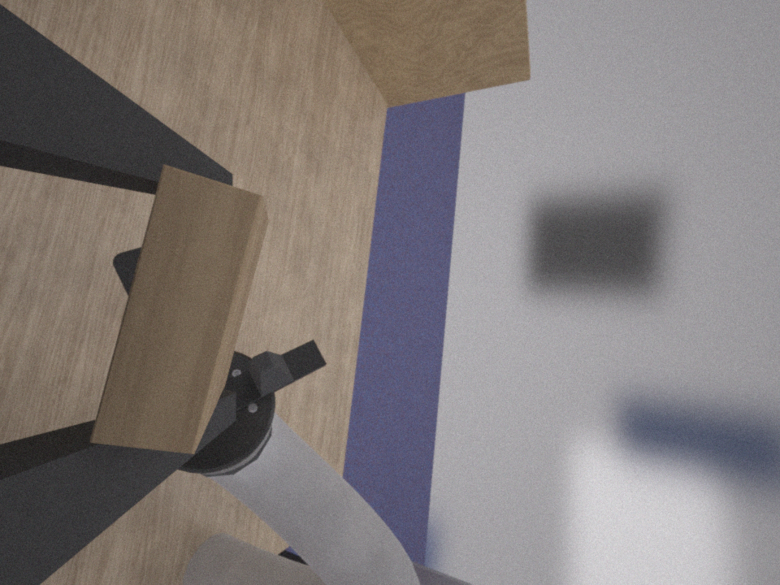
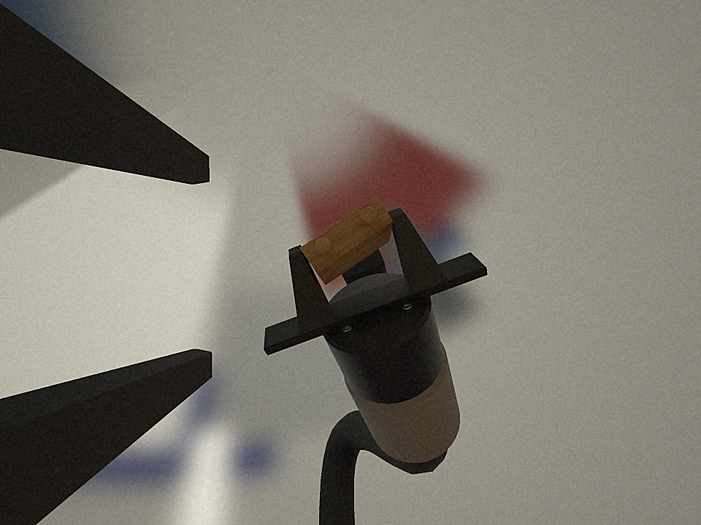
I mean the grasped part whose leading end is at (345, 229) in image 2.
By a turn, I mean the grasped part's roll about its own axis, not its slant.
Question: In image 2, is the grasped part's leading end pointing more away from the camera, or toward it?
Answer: toward

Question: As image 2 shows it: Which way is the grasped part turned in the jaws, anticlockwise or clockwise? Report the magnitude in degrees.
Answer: 15° anticlockwise

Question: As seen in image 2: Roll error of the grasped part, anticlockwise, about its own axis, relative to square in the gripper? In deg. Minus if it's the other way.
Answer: 15

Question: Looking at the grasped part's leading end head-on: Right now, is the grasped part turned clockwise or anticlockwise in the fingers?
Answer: anticlockwise
